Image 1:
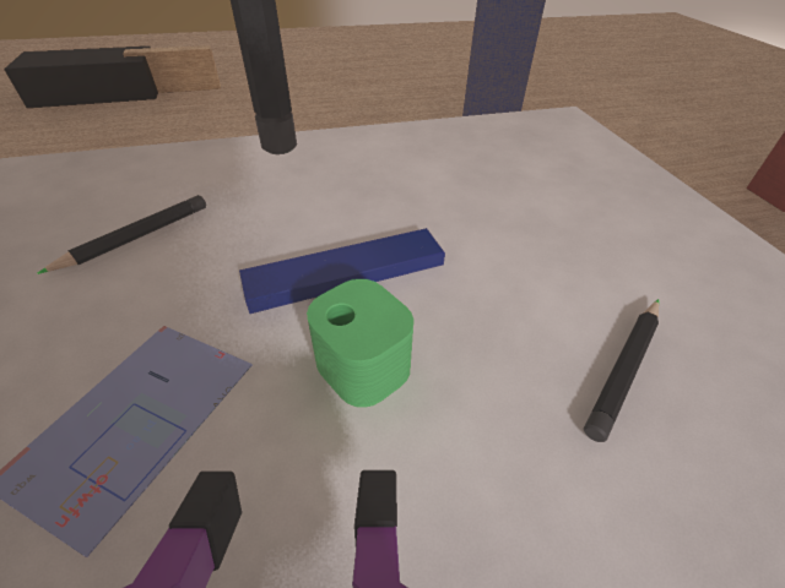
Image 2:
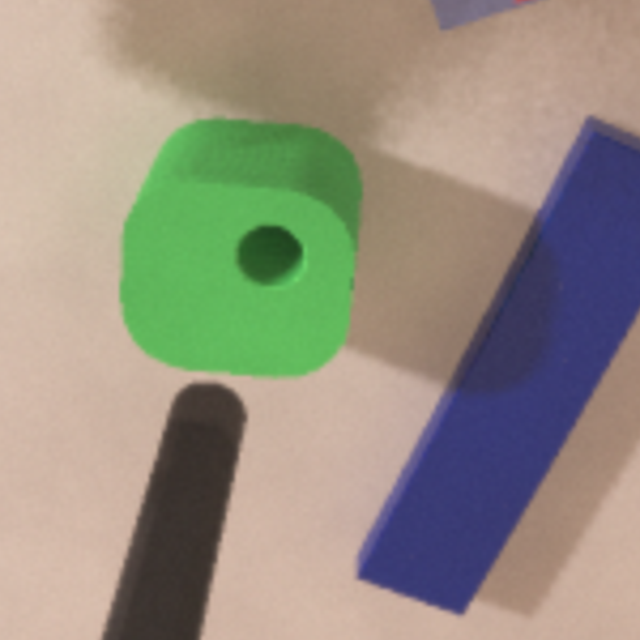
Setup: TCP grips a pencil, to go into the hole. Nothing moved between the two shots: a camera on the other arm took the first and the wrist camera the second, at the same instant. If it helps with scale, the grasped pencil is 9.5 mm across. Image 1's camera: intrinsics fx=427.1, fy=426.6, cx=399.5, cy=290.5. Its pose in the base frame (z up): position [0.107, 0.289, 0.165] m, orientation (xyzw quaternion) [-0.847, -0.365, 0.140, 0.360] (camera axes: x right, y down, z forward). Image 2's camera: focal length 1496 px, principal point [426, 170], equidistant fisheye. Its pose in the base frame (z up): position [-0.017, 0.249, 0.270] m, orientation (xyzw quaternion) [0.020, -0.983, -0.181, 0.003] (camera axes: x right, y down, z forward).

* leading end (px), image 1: [279, 148]
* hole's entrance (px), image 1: [340, 314]
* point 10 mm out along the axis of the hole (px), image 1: [338, 297]
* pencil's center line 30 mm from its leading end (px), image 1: [256, 19]
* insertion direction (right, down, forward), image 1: [-0.02, 0.71, 0.70]
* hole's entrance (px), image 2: [270, 257]
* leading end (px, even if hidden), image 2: [209, 410]
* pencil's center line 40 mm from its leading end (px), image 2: [158, 607]
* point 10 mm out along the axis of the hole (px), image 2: [265, 281]
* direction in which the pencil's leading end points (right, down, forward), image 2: [0.00, -0.36, 0.93]
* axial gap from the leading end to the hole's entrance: 76.9 mm
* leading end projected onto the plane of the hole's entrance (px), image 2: [270, 183]
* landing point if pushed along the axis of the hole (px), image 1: [313, 331]
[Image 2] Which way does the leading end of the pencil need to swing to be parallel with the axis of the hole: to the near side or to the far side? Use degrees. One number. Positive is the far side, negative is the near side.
0
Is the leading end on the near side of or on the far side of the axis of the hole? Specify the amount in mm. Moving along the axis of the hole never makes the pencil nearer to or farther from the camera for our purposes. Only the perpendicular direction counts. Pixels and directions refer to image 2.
near side, 13.4 mm
